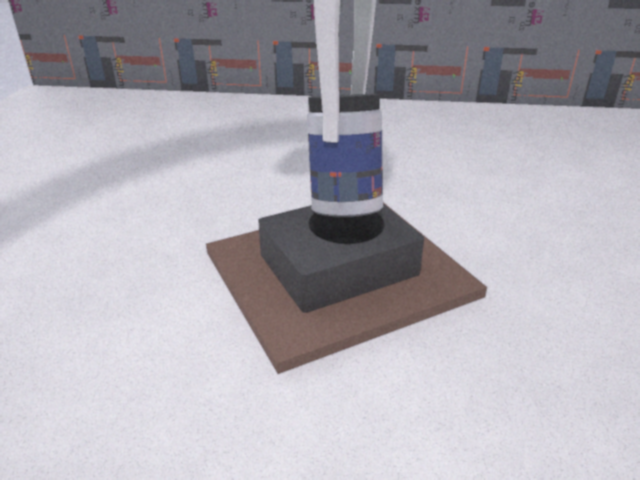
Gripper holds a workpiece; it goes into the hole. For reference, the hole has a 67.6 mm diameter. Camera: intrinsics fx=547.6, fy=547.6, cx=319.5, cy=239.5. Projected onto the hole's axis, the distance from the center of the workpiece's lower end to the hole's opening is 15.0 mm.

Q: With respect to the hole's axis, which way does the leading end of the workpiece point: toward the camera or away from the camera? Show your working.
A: If it were straight, the workpiece would be seen about 60° from end-on
It's seen about 77° from end-on
Its tail end leans 77 - 60 = 17° away from the camera, so its leading end points toward the camera
=> toward

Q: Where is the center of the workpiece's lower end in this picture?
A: (347, 208)

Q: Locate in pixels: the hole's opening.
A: (346, 223)

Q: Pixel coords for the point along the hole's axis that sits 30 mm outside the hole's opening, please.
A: (347, 193)

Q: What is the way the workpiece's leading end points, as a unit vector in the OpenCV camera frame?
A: [0.04, 0.96, 0.28]

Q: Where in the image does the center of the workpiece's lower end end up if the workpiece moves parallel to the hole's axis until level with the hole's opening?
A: (346, 223)
